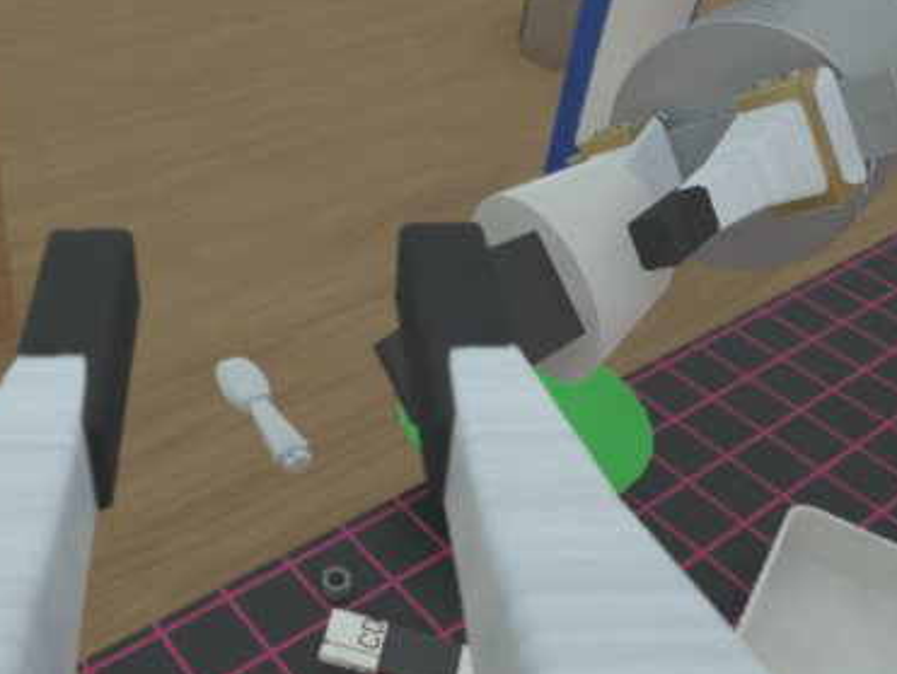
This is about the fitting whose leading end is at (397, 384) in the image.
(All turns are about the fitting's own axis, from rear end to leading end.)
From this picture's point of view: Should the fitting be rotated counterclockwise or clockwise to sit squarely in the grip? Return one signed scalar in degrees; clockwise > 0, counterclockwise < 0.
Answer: 6.7
